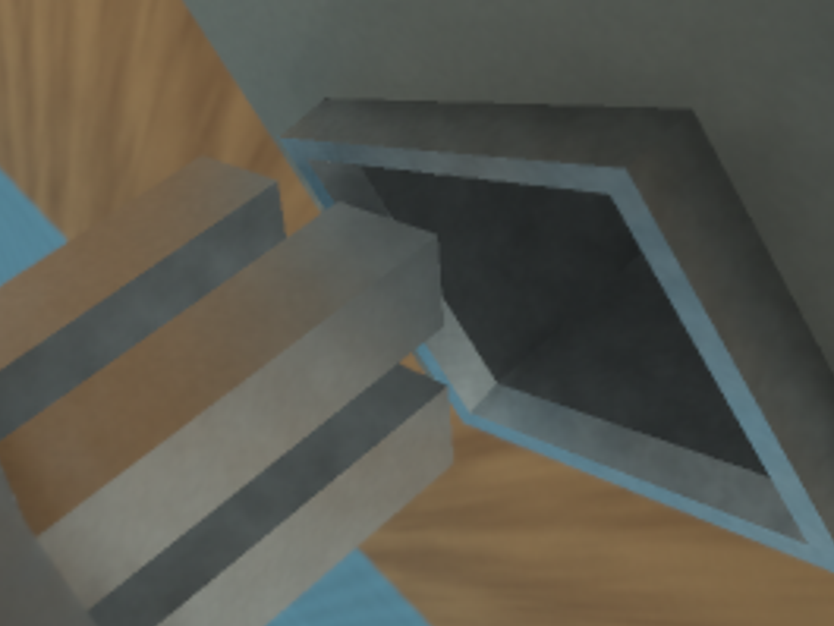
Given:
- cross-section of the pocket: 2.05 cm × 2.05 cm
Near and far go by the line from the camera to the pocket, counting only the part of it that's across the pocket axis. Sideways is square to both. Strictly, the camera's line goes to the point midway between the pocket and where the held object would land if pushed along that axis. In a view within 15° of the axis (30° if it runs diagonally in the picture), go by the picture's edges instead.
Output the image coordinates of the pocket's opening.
[524, 326]
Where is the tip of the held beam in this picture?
[322, 303]
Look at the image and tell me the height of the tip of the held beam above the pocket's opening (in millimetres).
3.6 mm
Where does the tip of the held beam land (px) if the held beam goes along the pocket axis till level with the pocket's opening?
[358, 272]
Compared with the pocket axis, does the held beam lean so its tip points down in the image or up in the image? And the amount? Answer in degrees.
Down, 2.8°
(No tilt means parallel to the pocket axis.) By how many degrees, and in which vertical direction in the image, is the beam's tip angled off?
2.8° down
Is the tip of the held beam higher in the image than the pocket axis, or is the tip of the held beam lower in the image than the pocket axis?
Higher
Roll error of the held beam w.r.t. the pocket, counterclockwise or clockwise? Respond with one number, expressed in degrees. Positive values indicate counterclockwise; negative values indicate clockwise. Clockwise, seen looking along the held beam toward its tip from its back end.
-18.6
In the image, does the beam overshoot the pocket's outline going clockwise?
Yes.
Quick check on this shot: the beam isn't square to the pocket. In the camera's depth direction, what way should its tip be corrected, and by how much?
Toward the camera, 14.9°
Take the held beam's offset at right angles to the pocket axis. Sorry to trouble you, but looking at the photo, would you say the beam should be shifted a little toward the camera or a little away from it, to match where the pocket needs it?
toward
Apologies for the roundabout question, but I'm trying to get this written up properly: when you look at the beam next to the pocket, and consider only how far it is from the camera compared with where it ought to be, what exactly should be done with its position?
Move it closer to the camera
